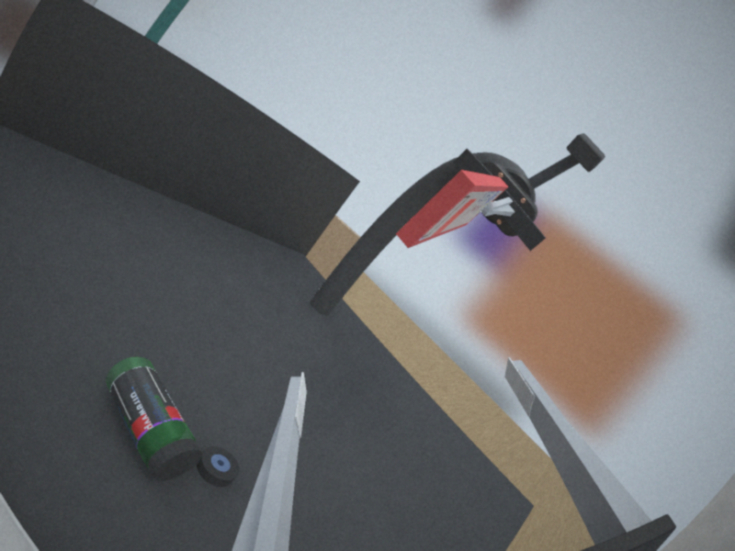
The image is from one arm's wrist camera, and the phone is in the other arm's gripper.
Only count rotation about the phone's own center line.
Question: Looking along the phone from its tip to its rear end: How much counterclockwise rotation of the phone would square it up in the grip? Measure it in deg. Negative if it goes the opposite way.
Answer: 0

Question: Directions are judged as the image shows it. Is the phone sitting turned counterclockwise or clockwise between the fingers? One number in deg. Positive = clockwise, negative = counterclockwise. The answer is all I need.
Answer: 0
